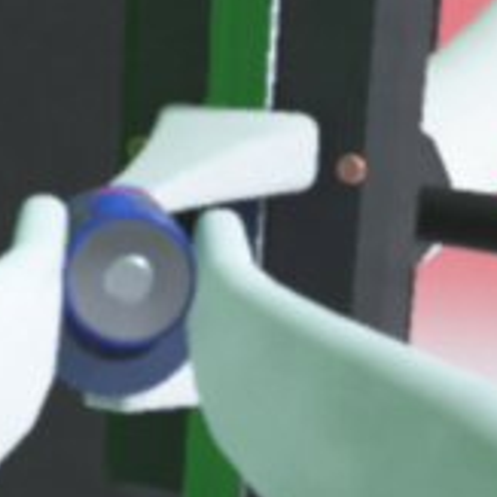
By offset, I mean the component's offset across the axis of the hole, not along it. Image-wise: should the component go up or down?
Down

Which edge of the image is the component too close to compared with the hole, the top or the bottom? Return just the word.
top

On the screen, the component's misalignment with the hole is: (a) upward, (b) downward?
(a) upward
